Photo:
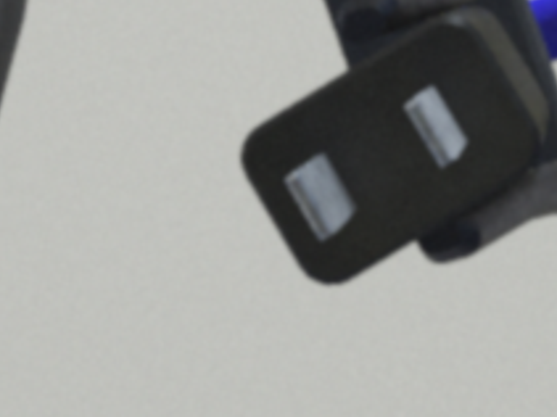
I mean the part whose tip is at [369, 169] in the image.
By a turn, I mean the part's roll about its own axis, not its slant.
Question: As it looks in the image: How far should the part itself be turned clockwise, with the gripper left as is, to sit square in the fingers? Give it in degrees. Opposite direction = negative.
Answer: 12
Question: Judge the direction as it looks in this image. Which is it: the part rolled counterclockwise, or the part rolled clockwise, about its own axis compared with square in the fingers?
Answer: Counterclockwise
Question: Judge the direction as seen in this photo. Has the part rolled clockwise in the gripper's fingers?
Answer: No
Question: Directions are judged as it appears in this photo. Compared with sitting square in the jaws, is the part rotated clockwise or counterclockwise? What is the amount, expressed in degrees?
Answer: Counterclockwise, 12°
